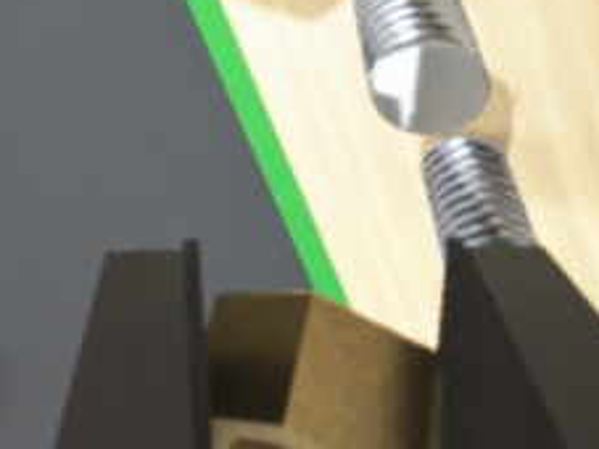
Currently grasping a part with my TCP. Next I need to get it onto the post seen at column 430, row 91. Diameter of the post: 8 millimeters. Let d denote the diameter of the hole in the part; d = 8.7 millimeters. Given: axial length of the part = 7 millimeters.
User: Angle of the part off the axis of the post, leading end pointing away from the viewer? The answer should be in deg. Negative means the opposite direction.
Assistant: -16
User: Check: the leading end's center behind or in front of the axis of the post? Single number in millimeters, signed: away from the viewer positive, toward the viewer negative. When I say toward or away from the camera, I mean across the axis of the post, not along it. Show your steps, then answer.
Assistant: Leading end at [331, 344], post at [430, 91]
Gap along the axis ≈ 10.4 mm
Pushed straight on, it lands at [318, 207]
Its miss has a component of 103.1 px away from the viewer
Scale that way ≈ 11.58 px/mm
Offset = 103.1 / 11.58 = 8.9 mm
Final answer: 8.9
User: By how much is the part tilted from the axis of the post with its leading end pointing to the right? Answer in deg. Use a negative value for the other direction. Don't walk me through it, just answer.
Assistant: 19
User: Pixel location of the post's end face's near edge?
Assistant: [423, 44]
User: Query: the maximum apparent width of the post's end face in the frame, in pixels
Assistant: 121
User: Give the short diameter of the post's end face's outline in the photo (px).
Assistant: 94
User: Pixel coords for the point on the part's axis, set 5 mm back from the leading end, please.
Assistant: [312, 439]
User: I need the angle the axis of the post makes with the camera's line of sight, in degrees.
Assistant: 41
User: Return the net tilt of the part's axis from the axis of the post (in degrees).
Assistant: 24
